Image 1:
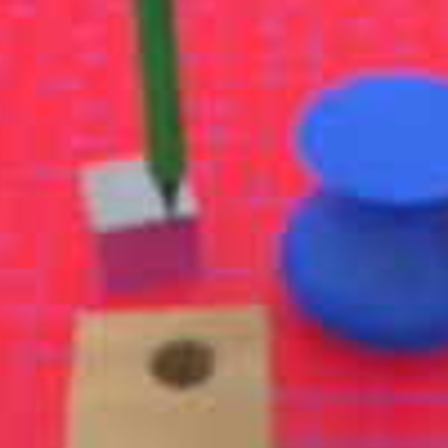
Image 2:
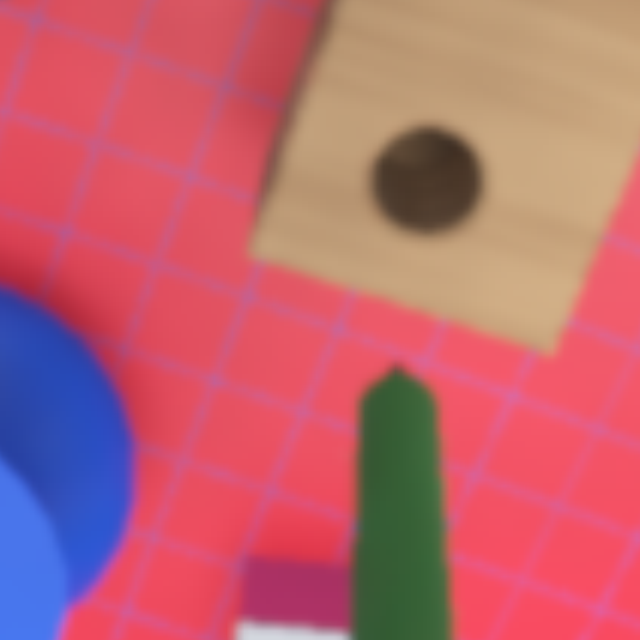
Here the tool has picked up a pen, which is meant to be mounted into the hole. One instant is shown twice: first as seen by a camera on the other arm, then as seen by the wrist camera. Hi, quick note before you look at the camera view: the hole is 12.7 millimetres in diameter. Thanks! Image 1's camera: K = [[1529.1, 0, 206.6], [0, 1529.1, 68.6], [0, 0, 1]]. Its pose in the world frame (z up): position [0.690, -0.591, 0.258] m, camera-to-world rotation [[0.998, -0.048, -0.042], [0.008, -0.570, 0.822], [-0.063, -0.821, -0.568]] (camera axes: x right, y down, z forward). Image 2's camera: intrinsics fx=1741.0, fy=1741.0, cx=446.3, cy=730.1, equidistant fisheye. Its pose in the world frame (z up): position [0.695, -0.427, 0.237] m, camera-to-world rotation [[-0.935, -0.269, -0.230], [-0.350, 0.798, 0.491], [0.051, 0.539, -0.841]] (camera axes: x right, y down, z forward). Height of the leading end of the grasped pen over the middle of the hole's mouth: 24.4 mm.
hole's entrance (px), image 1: (182, 361)
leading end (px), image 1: (171, 217)
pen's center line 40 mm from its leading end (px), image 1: (155, 36)
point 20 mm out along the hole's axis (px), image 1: (174, 283)
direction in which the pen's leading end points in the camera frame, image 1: [0.06, 0.84, 0.54]
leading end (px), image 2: (397, 365)
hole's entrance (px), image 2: (427, 183)
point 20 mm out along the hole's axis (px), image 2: (435, 232)
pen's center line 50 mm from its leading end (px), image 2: (402, 618)
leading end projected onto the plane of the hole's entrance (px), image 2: (392, 290)
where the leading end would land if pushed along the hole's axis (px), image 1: (181, 312)
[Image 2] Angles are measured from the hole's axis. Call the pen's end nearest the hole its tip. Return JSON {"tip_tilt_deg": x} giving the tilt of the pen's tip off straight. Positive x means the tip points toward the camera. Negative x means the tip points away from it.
{"tip_tilt_deg": 2}
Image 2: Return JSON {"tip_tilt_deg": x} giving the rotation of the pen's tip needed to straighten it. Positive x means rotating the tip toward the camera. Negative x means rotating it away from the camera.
{"tip_tilt_deg": -2}
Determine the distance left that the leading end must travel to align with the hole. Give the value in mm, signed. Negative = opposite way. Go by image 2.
-5
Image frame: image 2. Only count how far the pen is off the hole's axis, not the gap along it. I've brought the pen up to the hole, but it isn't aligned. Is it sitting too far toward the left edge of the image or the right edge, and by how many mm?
The left edge, 5 mm
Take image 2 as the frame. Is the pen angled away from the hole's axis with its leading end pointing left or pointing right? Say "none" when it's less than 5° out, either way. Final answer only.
none
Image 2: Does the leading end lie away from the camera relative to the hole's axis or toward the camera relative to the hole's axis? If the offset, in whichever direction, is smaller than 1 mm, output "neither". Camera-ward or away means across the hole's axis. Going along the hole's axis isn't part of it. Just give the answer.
away
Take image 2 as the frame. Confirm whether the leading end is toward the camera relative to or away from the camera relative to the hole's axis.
away
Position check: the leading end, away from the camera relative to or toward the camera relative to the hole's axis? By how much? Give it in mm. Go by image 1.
away, 13 mm
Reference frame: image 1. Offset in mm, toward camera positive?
-13 mm
